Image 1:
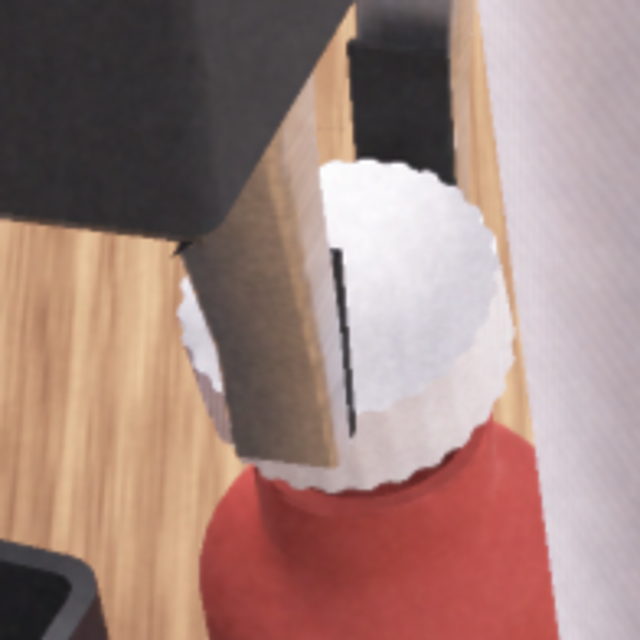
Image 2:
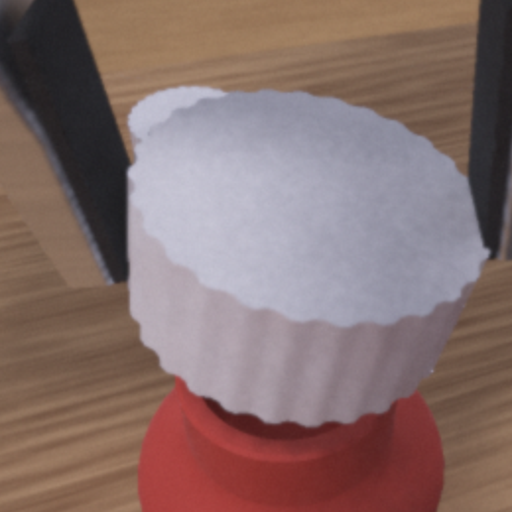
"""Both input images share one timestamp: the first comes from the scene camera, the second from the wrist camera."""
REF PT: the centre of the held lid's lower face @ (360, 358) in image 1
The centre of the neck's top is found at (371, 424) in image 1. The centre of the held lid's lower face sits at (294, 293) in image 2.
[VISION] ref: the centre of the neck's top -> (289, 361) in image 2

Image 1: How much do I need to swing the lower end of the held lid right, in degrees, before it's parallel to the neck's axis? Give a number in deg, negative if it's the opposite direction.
-4
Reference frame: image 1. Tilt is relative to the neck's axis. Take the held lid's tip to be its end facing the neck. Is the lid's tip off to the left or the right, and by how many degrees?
The right, 4°
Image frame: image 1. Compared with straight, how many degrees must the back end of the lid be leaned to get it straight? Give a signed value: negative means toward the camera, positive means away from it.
+10°
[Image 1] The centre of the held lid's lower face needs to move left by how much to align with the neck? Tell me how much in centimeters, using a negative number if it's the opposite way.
-0.04
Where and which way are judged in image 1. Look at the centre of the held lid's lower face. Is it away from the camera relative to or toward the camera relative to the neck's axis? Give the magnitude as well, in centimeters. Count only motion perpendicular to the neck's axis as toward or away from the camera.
toward, 0.08 cm
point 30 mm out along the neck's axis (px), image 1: (346, 225)
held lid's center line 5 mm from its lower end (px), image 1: (352, 332)
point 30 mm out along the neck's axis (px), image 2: (277, 136)
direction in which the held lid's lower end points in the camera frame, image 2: [-0.24, 0.66, 0.71]
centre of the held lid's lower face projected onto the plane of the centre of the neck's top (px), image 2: (297, 361)
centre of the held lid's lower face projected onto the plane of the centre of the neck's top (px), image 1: (369, 430)
